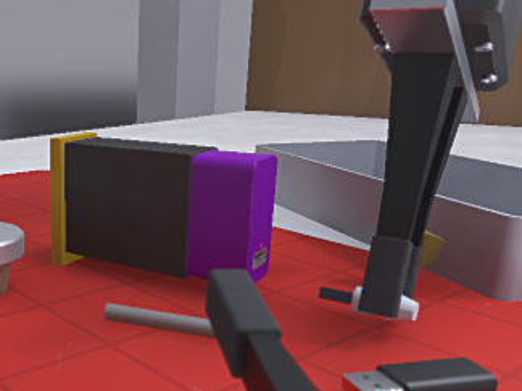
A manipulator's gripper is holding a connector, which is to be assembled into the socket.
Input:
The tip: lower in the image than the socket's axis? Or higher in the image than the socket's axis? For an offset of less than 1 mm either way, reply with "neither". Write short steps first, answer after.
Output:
Tip at (323, 292), socket at (259, 258)
Gap along the axis ≈ 28.5 mm
Pushed straight in, it lands at (252, 277)
Its miss has a component of 20.4 px toward the bottom of the picture
Scale that way ≈ 2.4 px/mm
Offset = 20.4 / 2.4 = 8.5 mm
Answer: lower
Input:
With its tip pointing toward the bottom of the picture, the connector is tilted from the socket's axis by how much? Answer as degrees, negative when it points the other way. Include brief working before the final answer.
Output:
Tip at (323, 292)
30 mm back along its center line: (409, 310)
If it were straight, that would be at (409, 310)
The difference has a component of 0.0 px toward the bottom of the picture
At about 2.78 px/mm, that's 0.0 / 2.78 = 0.0 mm
Its rear end leans asin(0.0 / 30) = 0° that way
Answer: 0
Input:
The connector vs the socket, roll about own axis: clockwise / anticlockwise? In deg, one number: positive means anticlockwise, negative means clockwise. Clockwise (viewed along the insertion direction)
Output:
-19
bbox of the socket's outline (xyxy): [253, 249, 265, 267]
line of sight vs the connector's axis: 76 degrees
